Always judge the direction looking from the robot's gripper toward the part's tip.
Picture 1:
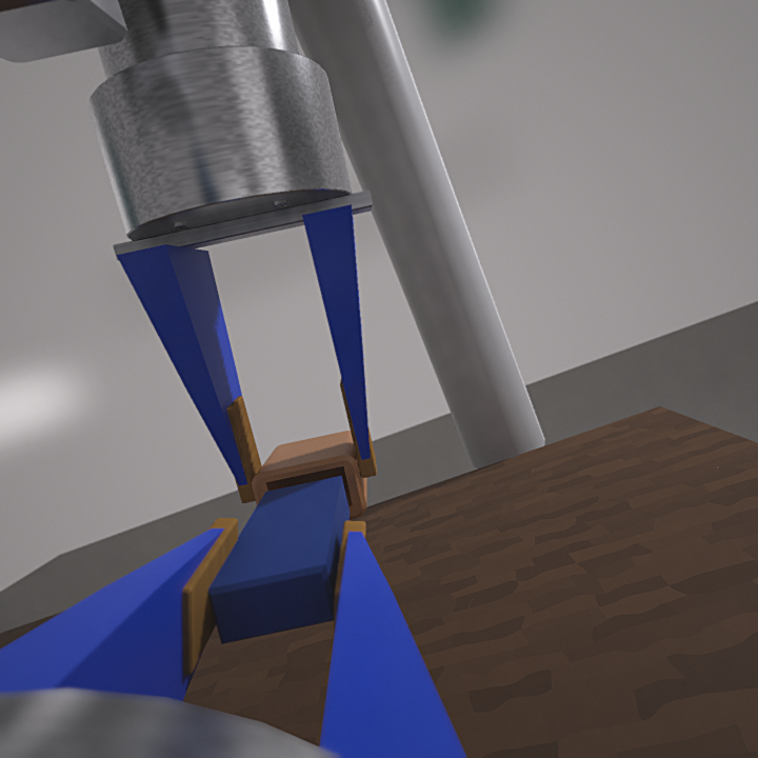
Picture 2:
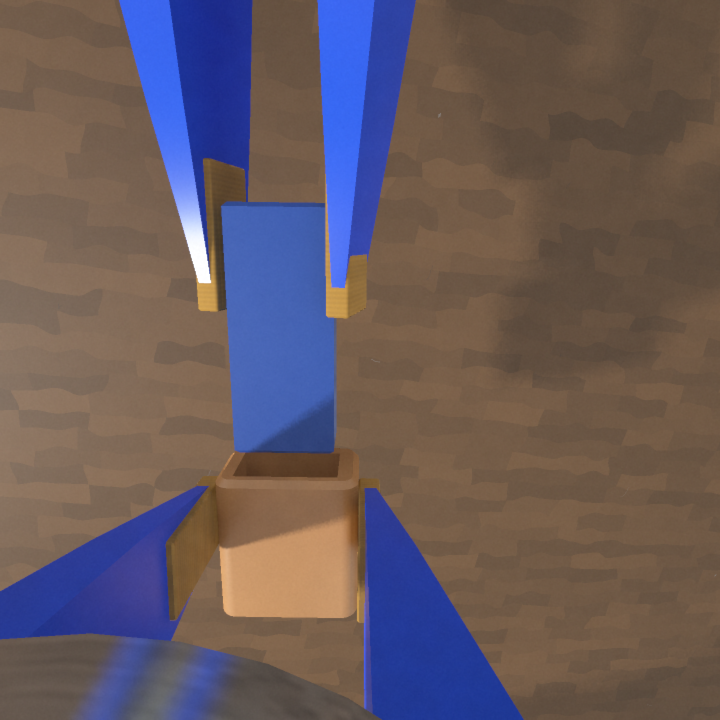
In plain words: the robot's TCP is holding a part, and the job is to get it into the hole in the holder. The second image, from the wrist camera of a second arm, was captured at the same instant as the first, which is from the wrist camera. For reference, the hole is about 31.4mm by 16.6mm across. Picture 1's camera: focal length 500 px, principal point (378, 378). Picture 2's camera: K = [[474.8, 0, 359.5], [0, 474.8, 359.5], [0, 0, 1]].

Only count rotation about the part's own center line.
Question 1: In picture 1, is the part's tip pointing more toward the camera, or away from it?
away
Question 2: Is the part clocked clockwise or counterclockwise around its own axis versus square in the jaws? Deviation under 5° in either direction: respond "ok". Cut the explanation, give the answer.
counterclockwise
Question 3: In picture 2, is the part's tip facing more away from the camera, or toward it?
away
